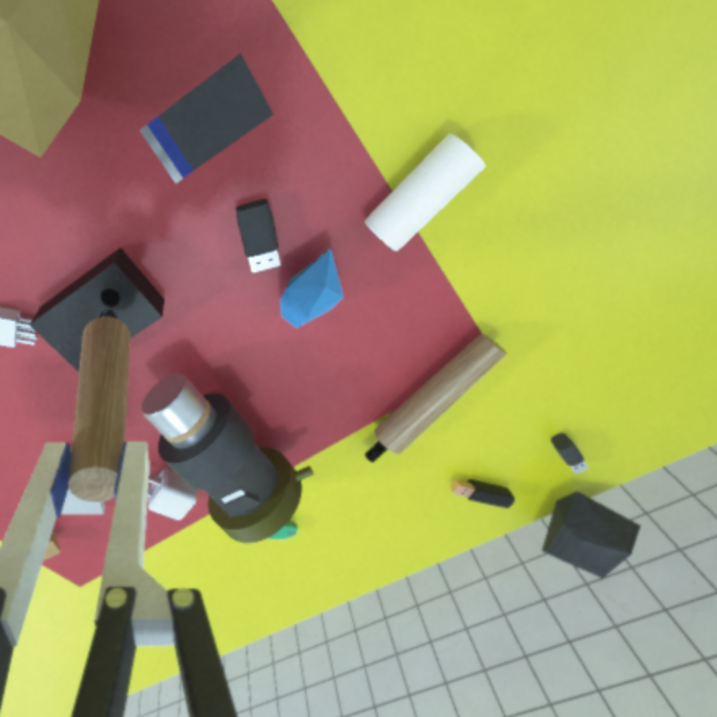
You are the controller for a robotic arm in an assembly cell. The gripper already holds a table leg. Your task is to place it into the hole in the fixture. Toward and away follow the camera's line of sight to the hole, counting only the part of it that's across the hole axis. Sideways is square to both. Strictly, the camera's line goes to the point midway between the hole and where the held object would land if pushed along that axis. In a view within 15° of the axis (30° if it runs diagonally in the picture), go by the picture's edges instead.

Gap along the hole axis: 12 mm

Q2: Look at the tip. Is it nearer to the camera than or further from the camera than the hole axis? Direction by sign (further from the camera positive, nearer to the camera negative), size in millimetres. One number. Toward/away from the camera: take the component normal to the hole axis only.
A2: +3

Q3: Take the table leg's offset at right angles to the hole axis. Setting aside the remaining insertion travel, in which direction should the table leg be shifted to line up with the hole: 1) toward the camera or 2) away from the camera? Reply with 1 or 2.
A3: 1
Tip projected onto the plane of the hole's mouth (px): [112, 304]
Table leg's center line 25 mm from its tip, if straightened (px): [99, 344]

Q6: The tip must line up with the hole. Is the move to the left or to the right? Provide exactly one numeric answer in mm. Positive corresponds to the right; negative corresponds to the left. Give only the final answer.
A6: -2
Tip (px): [108, 316]
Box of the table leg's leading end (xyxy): [100, 309, 116, 323]

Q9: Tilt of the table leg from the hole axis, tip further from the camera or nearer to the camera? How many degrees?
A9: Nearer, 0.6°

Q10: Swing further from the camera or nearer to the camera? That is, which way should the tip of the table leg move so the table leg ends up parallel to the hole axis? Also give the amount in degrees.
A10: Further, 0.6°
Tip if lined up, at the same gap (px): [106, 309]
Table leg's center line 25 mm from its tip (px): [106, 347]

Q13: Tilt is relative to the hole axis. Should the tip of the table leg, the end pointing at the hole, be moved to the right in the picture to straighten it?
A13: Yes
